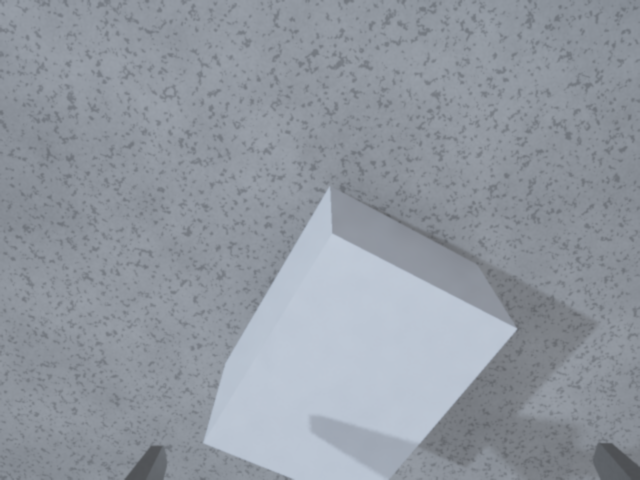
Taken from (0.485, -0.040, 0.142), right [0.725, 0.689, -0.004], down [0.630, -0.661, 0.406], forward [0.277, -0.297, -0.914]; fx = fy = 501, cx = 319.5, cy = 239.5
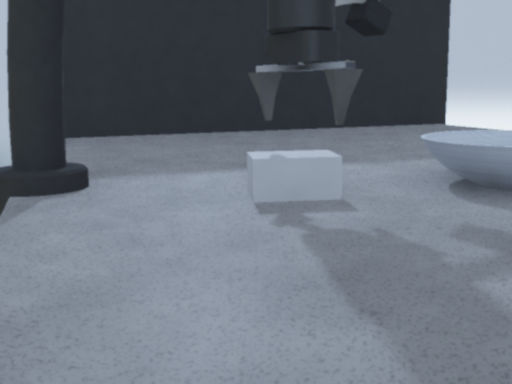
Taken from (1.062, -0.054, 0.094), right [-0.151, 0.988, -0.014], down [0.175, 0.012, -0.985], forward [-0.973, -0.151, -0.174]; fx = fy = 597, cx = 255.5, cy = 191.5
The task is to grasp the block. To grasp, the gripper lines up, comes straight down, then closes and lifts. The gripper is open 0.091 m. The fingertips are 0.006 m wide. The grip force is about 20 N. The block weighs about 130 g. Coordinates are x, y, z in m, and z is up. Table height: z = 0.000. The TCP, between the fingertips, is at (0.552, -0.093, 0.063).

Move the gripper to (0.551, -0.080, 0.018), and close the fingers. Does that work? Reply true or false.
true

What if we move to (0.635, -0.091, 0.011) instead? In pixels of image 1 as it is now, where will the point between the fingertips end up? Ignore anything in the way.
(530, 454)
